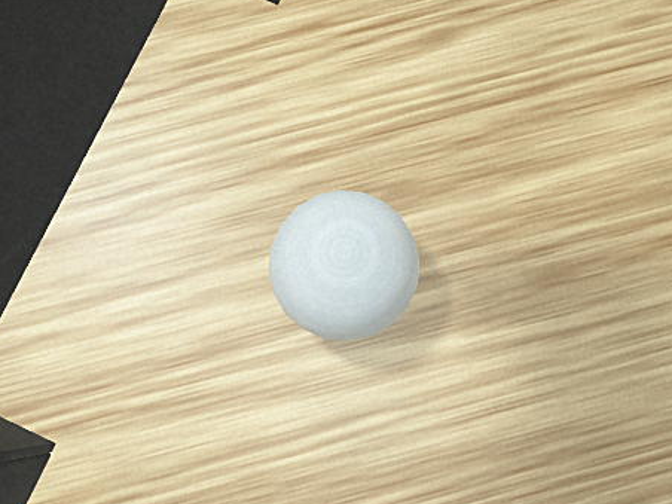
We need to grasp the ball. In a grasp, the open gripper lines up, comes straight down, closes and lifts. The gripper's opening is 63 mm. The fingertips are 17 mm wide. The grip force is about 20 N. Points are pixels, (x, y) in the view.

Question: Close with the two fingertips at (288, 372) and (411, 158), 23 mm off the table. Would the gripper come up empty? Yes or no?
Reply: No
